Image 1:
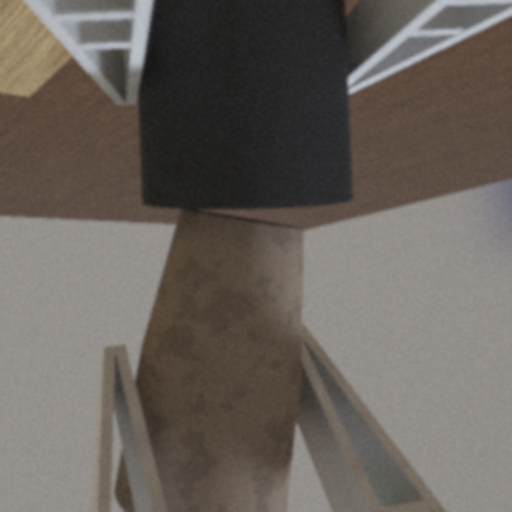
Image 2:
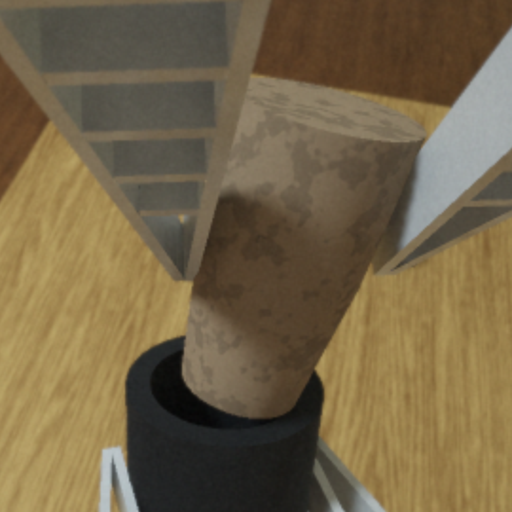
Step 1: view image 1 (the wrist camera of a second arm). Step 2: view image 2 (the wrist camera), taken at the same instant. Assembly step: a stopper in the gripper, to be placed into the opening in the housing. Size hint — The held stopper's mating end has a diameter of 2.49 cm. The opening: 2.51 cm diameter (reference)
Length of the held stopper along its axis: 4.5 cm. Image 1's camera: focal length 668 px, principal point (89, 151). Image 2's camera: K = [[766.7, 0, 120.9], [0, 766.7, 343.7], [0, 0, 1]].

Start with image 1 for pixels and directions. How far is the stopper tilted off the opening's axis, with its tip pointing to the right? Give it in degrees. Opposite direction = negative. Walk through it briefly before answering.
Tip at (241, 218)
30 mm back along its center line: (212, 407)
If it were straight, that would be at (248, 407)
The difference has a component of 36.1 px to the left
At about 6.47 px/mm, that's 36.1 / 6.47 = 5.6 mm
Its back end leans asin(5.6 / 30) = 11° that way, so its tip points to the right
So: 11

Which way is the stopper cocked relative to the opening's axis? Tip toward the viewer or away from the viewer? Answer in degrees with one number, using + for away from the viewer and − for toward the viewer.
5

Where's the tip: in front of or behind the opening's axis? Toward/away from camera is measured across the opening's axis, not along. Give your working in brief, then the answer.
Image 1: tip at (241, 218), opening at (243, 200)
Image 2: tip at (239, 381), opening at (223, 383)
Let g be the gap along the axis, d the offset away from image 1's camera, and s the offset to the right in image 1
s ≈ -0.5 mm
In image 1 it looks 2.9 mm out along the axis: 1.0 g - 0.08 d = 2.9
In image 2 it looks 0.4 mm out along the axis: 0.82 g + 0.48 d - 0.31 s = 0.4
Solving: g = 2.6 mm, d = -3.9 mm
So: in front
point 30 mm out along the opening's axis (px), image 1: (250, 382)
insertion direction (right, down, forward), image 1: [-0.04, -1.00, 0.00]
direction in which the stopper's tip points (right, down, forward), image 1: [0.16, -0.99, 0.04]
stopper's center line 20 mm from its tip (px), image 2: (273, 274)
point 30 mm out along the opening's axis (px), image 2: (233, 218)
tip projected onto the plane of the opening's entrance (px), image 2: (238, 394)
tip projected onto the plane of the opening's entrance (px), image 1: (240, 202)
